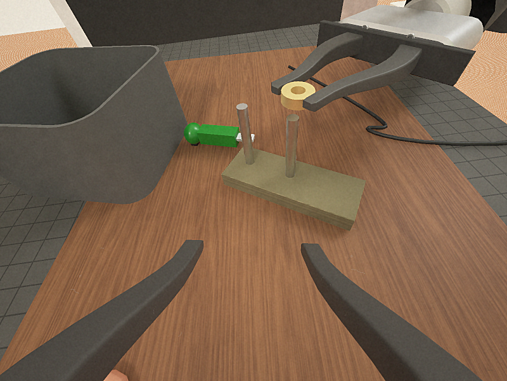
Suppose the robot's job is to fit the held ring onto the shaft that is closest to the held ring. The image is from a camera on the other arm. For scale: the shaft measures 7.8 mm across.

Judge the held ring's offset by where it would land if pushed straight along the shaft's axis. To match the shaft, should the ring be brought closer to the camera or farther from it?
Closer
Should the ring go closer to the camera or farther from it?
Closer
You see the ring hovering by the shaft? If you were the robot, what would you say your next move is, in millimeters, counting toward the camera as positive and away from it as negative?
+5.6 mm
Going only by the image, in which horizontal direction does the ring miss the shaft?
Rightward
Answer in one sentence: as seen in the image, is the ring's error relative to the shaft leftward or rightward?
Its error is rightward.
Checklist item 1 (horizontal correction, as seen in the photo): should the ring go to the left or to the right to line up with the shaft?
Left
